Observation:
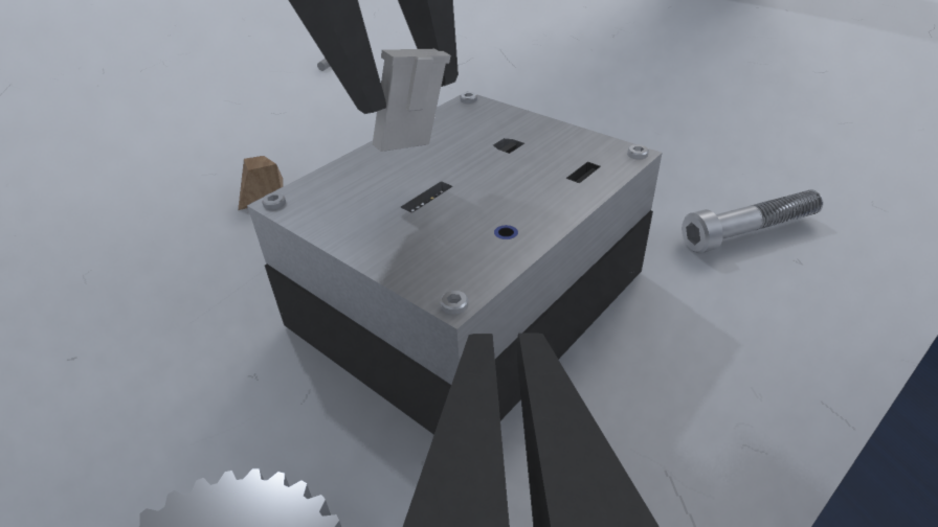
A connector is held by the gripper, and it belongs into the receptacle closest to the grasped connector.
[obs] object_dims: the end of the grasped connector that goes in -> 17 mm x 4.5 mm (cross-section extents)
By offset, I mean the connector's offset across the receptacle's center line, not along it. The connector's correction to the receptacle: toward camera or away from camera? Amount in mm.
Toward camera, 6.6 mm.
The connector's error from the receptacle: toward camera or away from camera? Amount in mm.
Away from camera, 6.6 mm.
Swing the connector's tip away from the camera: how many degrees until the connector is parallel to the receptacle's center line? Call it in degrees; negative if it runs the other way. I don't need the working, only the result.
+2.5
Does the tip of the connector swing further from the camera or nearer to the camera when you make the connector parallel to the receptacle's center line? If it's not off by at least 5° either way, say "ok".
ok
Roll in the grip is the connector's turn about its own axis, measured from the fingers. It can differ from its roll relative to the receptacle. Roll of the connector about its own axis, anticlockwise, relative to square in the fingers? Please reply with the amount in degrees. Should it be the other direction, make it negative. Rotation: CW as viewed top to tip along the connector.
-0.8
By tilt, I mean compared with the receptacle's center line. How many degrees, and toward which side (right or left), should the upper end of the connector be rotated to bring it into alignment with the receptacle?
15.3° to the left
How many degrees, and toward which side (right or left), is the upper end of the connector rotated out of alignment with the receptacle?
15.3° to the right
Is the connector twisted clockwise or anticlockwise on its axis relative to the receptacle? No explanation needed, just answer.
clockwise
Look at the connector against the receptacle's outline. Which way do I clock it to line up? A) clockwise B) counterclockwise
B
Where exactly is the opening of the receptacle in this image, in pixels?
[427, 196]
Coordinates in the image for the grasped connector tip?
[401, 144]
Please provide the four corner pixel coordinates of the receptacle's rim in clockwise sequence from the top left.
[399, 207], [441, 180], [453, 186], [411, 213]
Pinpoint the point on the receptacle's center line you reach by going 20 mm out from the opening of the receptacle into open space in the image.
[421, 132]
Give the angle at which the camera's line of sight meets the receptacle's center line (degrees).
57.3°
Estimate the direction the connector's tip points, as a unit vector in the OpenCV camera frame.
[-0.22, 0.80, 0.56]
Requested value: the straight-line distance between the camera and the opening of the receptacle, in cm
17.3 cm
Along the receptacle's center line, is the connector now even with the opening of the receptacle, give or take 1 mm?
no
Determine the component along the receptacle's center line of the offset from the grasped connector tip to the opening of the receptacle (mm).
13.5 mm
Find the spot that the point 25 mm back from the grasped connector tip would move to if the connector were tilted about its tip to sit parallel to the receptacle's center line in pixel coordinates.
[390, 56]
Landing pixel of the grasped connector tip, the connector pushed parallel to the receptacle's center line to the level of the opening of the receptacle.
[406, 186]
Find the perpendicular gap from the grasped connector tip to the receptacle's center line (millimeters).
8.7 mm
